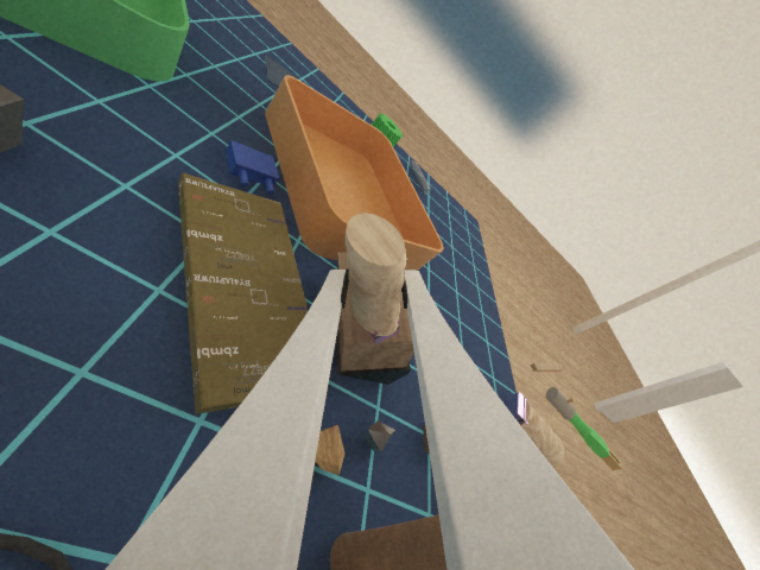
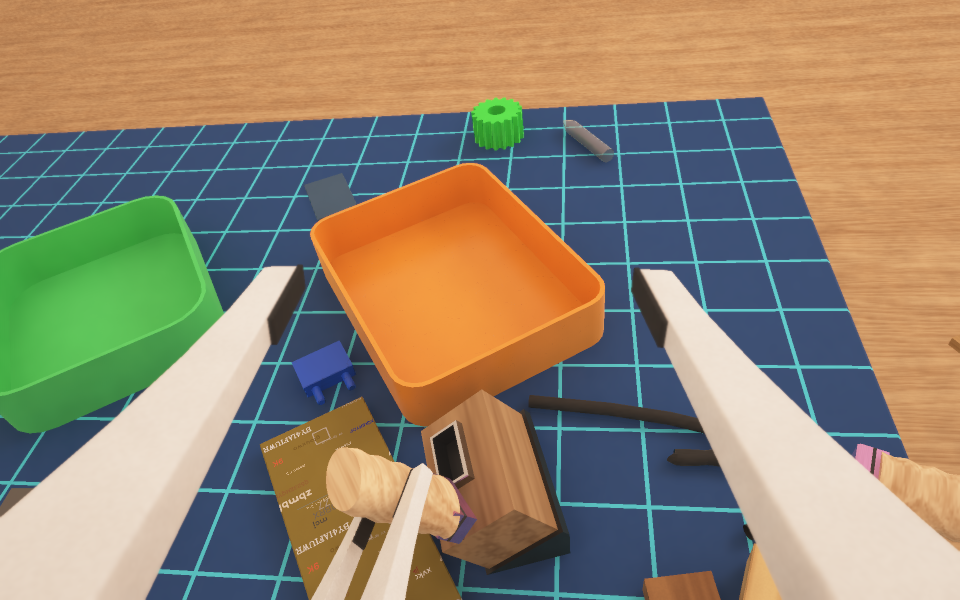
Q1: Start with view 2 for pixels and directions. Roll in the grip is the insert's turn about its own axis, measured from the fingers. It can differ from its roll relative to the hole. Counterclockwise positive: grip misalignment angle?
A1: +28°

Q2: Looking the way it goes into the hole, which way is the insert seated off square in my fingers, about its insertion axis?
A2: Counterclockwise

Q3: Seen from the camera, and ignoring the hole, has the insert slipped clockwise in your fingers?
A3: No

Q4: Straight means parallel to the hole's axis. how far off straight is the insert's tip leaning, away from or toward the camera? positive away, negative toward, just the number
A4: -5°

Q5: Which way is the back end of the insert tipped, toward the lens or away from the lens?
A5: Away from the lens

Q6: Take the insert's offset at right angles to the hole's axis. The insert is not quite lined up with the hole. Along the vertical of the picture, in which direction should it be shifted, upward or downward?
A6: Upward

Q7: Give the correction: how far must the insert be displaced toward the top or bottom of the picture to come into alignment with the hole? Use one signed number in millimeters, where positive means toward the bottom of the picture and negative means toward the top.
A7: -19 mm

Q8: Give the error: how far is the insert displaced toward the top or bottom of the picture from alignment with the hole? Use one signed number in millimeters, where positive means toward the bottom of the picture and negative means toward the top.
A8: +19 mm

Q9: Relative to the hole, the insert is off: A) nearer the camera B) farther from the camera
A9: A

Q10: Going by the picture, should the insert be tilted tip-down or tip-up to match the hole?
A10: tip-down

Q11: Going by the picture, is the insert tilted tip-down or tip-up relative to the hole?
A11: tip-up

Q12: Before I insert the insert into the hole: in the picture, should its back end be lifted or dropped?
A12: Lifted

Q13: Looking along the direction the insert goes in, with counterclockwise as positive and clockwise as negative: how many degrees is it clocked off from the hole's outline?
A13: 21°

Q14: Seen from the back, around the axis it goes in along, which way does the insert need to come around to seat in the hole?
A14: Clockwise

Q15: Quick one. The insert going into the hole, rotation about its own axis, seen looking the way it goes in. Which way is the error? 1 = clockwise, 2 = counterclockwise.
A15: 2
